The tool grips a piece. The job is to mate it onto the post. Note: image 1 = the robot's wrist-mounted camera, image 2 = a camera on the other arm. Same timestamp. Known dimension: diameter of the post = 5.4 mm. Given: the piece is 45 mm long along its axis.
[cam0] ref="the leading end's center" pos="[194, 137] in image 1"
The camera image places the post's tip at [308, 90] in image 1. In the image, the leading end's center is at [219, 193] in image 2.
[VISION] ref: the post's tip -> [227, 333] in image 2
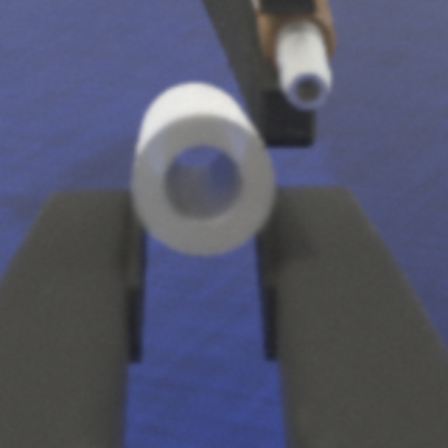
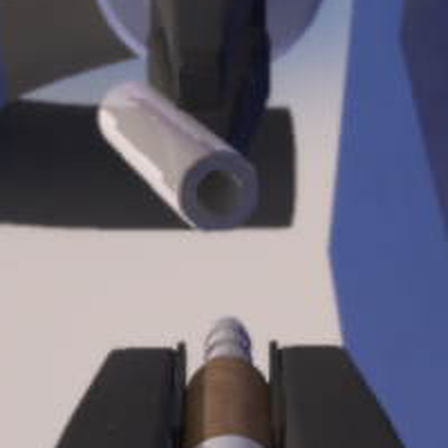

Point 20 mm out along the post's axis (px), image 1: [321, 159]
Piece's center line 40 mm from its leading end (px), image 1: [202, 177]
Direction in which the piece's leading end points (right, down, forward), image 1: [-0.04, -0.13, 0.99]
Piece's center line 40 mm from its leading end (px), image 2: [141, 123]
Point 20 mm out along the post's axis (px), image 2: [226, 275]
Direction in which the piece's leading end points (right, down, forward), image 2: [0.31, 0.37, -0.88]
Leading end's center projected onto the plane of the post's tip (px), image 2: [218, 232]
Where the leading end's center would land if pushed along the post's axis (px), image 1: [193, 85]

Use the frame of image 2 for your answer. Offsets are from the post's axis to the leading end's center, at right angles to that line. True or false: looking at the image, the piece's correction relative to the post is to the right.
True

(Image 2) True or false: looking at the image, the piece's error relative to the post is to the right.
False

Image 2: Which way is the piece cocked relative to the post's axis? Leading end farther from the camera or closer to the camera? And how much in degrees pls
Closer, 1 deg

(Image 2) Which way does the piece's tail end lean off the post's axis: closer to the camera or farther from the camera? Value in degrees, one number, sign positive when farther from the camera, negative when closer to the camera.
1

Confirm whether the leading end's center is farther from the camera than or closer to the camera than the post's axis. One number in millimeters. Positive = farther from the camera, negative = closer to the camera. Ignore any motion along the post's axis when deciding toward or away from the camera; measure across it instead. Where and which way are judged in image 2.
-12.1

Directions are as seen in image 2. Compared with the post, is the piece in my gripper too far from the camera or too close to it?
It's too close to the camera.

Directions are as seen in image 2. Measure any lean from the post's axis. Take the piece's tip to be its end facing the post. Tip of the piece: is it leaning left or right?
Right.

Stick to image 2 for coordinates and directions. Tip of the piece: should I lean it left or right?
Left.
